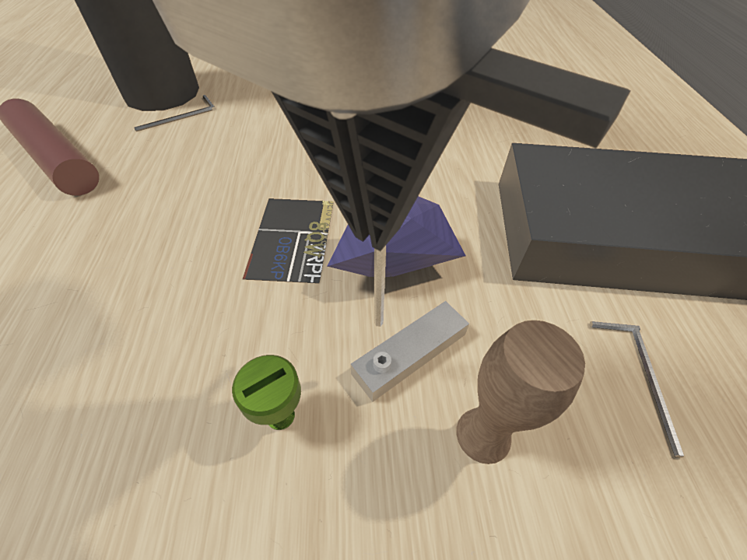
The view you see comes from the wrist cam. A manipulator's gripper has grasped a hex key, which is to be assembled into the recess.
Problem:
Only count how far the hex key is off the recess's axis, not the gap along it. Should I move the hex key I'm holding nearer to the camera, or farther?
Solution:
I should move it nearer.

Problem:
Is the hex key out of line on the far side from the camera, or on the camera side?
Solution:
On the far side from the camera, 3.2 mm.

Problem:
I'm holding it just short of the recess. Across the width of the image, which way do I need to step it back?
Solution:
To the right.
